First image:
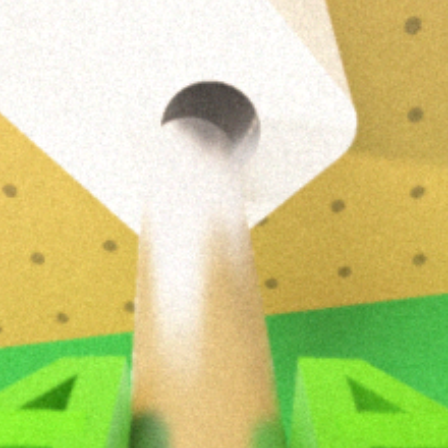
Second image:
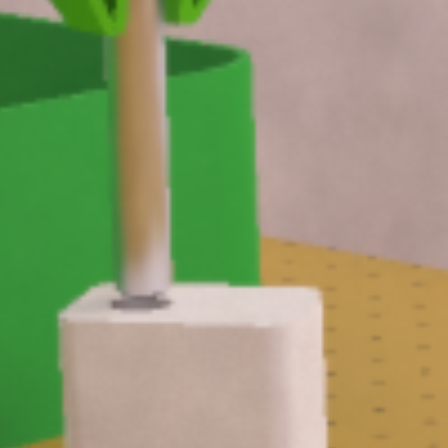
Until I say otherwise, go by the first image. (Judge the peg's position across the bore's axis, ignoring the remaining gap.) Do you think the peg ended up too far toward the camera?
No

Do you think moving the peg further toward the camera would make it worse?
No

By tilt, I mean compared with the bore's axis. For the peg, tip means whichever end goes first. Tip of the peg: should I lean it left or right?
Right.

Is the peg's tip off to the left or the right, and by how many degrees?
The left, 2°

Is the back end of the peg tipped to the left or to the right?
right

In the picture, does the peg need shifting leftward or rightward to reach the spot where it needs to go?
It needs shifting rightward.

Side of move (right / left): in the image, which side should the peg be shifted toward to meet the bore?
Right

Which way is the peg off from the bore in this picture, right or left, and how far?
Left, 2.3 mm

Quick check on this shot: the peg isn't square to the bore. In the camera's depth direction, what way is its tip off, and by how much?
Away from the camera, 6°

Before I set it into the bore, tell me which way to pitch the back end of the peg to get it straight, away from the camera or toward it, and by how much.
Away from the camera by 6°

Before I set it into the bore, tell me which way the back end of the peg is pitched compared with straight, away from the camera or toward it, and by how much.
Toward the camera by 6°
